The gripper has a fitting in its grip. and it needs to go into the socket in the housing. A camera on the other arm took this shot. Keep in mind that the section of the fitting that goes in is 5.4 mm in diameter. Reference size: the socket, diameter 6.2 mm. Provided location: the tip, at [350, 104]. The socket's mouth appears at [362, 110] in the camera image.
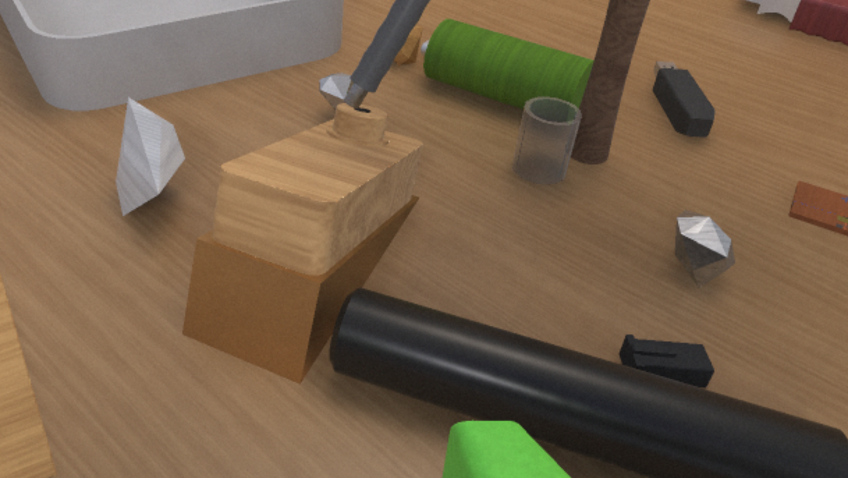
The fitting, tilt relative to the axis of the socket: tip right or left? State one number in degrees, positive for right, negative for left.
-19.6
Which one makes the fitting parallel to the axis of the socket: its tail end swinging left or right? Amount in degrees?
left, 19.6°
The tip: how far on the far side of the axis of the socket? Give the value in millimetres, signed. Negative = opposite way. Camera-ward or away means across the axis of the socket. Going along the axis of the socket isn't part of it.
-17
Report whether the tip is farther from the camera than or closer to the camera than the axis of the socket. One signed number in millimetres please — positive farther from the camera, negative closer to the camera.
-17
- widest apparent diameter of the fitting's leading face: 17 px
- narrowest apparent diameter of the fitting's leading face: 4 px
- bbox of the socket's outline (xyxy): [353, 107, 371, 112]
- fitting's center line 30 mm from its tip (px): [400, 21]
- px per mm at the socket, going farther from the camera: 0.7
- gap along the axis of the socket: 5 mm
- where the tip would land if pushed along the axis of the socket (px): [348, 119]
